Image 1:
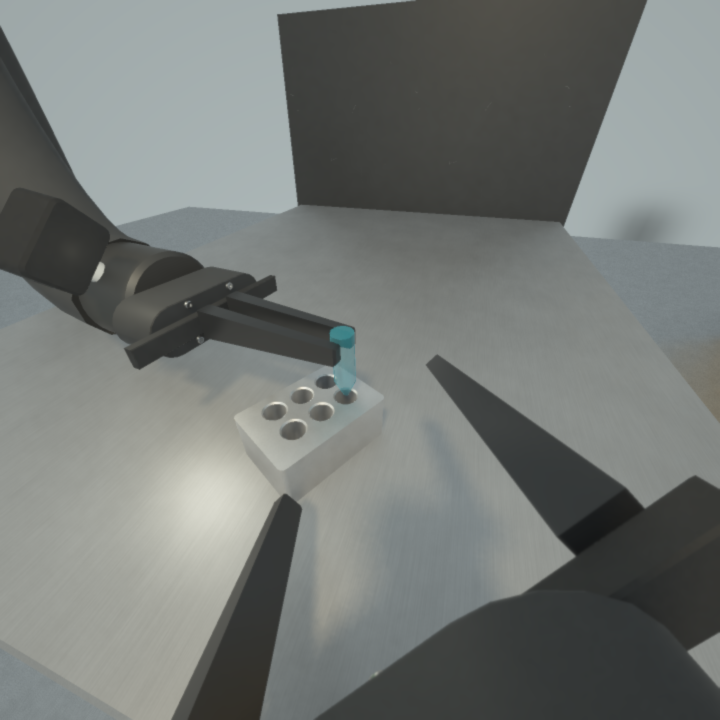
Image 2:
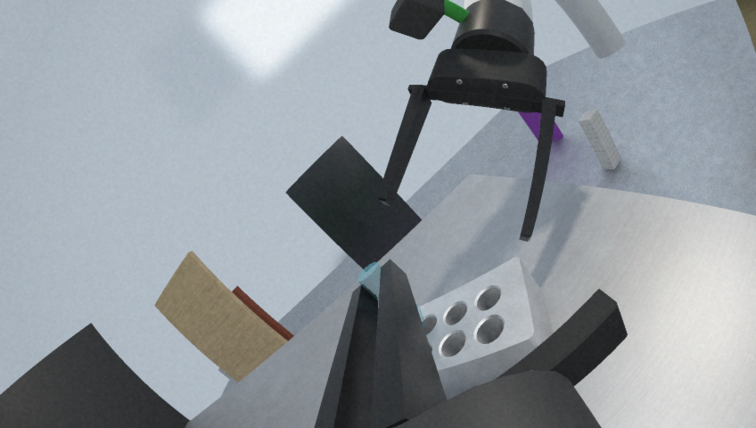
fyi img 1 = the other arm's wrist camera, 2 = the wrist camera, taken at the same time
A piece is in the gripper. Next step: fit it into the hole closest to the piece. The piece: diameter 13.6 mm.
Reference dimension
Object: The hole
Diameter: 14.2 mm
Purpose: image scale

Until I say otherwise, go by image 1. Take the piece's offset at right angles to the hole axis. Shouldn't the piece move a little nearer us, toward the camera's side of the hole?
Yes

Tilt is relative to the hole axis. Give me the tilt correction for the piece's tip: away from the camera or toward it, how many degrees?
Toward the camera, 2°

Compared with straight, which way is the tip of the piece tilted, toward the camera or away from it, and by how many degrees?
Away from the camera, 2°
